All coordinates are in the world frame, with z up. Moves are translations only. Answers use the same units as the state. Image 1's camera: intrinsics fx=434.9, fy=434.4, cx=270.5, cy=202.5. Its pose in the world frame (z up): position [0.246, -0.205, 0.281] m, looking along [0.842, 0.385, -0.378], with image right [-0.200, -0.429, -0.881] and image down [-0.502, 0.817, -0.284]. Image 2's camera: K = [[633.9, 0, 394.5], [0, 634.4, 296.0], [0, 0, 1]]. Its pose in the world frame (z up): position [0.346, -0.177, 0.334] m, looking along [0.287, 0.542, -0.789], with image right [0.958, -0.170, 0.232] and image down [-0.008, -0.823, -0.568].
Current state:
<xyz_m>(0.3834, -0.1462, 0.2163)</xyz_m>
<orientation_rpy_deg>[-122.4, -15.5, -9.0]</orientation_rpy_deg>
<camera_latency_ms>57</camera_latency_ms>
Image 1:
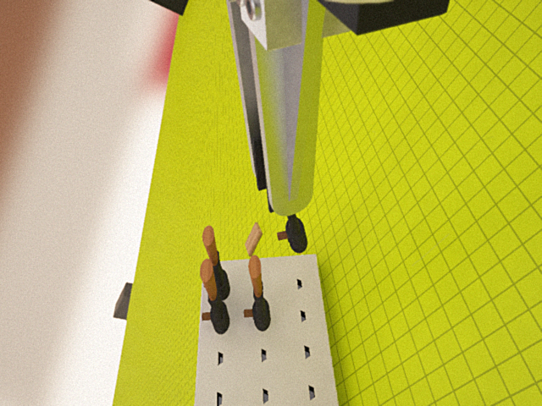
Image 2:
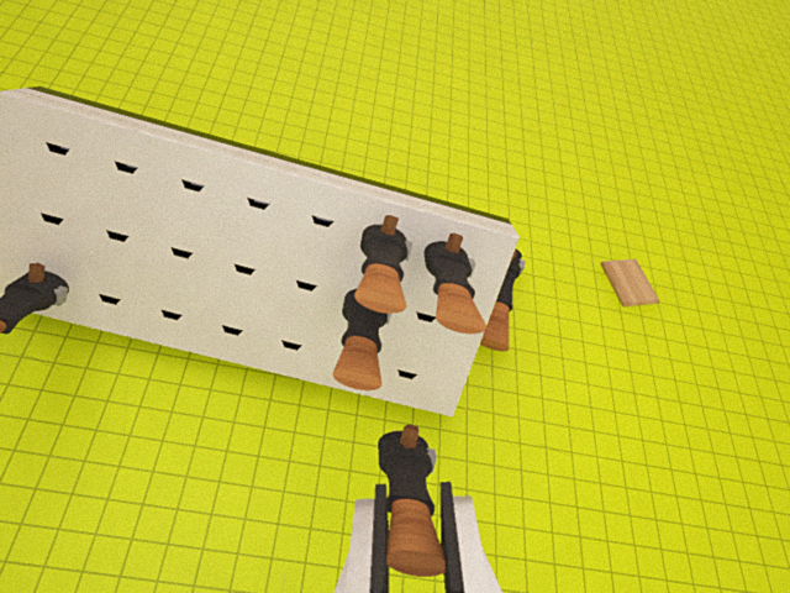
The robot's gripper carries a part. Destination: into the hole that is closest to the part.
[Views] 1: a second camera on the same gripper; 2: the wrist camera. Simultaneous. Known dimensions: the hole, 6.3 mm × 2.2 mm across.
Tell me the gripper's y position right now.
-0.1462 m
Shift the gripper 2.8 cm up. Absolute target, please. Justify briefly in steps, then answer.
Now at (0.3834, -0.1462, 0.2163)
Move by (0.0000, 0.0000, 0.0280)
x: 0.3834 + 0.0000 = 0.3834
y: -0.1462 + 0.0000 = -0.1462
z: 0.2163 + 0.0280 = 0.2443
=> (0.3834, -0.1462, 0.2443)
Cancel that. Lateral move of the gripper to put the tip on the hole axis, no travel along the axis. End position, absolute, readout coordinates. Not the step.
(0.3849, -0.1464, 0.2167)
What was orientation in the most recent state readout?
[-122.4, -15.5, -9.0]
